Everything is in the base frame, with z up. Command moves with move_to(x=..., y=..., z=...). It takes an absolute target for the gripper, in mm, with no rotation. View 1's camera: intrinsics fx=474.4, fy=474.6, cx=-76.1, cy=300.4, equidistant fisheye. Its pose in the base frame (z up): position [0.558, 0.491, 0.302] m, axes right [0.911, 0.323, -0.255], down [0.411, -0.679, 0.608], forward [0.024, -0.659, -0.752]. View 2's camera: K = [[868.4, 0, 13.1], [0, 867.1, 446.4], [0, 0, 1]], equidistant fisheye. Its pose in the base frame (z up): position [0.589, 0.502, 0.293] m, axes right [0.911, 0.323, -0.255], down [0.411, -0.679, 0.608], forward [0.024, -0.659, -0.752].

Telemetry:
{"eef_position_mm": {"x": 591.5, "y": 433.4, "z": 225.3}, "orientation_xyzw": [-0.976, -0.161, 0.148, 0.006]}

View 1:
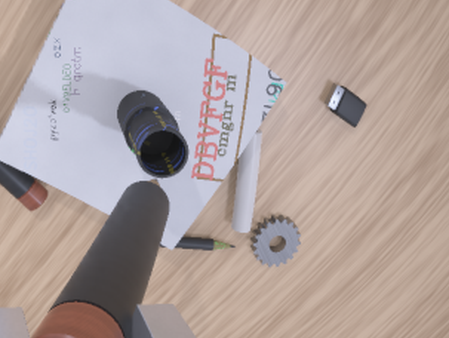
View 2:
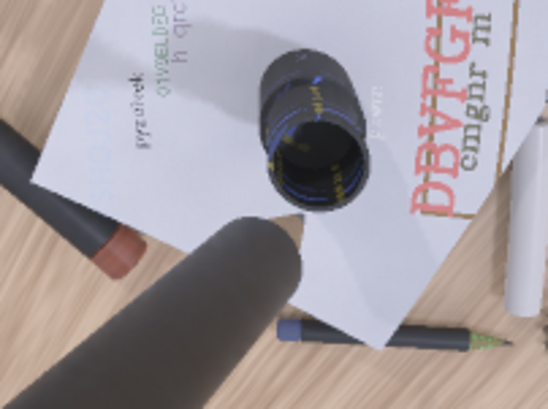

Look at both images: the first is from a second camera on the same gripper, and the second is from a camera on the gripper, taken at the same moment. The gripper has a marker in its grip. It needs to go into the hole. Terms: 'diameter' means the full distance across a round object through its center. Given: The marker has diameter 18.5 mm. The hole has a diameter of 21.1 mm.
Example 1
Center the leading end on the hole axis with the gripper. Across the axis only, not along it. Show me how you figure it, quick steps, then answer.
Now at {"x": 591.5, "y": 433.4, "z": 225.3}
Move by {"x": -0.5, "y": 10.2, "z": 0.0}
x: 591.5 - 0.5 = 591.0
y: 433.4 + 10.2 = 443.6
z: 225.3 + 0.0 = 225.3
Answer: move_to(x=591.0, y=443.6, z=225.3)
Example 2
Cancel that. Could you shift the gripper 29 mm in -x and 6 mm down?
move_to(x=562.5, y=433.4, z=219.3)
